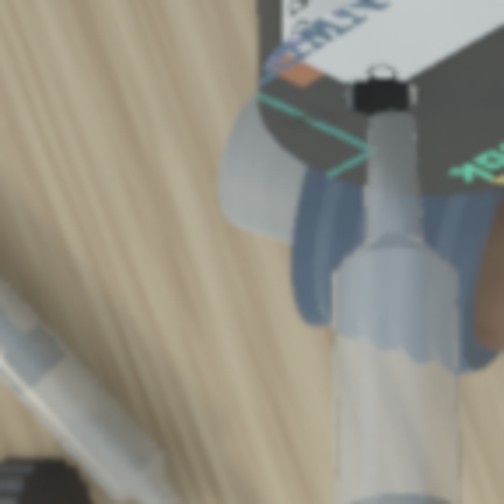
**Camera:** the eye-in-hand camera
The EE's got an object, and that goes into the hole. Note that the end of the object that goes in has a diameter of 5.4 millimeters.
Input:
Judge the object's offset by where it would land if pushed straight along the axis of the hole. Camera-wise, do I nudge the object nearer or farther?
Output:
nearer
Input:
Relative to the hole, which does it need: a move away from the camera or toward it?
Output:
toward
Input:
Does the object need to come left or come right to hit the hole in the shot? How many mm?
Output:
Left, 1 mm
